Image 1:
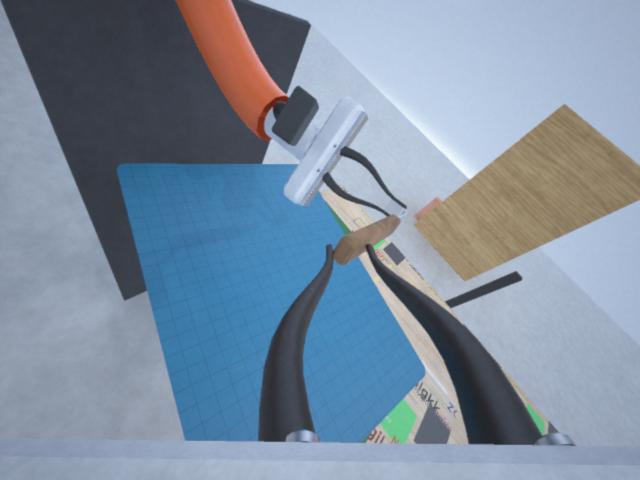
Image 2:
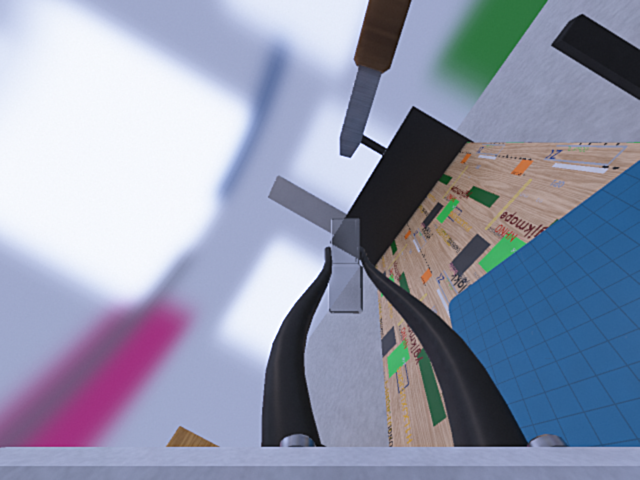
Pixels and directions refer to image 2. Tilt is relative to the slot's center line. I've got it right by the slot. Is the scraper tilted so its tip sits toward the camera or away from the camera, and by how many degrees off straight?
Tip away from the camera, 26°
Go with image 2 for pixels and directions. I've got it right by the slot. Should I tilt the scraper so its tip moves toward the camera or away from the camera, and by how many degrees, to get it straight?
Tip toward the camera, 26°
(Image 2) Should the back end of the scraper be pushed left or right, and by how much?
Left, 17°
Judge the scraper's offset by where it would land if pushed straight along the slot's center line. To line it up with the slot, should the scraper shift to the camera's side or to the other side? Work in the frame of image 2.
the other side
